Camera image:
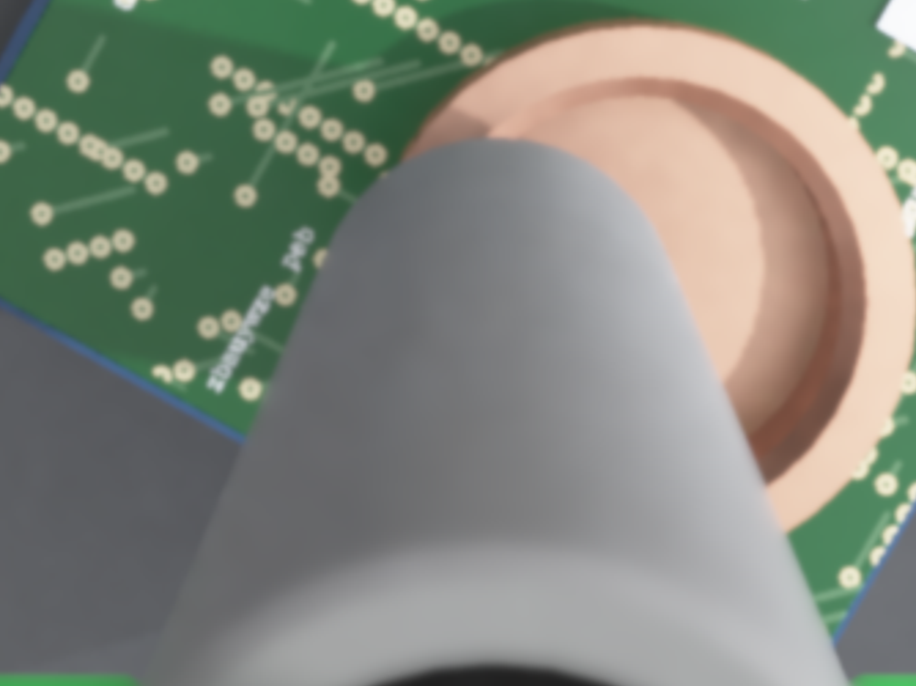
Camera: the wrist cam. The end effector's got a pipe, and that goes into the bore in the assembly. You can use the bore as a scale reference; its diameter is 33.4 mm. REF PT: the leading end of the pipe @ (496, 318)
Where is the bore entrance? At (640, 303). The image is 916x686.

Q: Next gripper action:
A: Shift the pipe 11.7 mm to the right. Then slide it straight in.

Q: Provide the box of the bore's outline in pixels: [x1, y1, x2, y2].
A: [436, 100, 843, 503]

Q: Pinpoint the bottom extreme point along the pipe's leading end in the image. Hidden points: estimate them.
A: (496, 497)

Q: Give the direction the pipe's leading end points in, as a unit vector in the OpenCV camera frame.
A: [0.00, -0.08, 1.00]

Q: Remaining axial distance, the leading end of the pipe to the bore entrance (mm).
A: Unclear when looking along the axis: probably 2 to 24 mm. A side view would settle it.

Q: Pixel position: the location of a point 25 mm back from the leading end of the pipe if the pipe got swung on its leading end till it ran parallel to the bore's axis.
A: (496, 384)

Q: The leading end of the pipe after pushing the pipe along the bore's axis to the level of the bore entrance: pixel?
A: (496, 290)

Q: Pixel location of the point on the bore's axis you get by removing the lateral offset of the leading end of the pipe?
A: (649, 331)
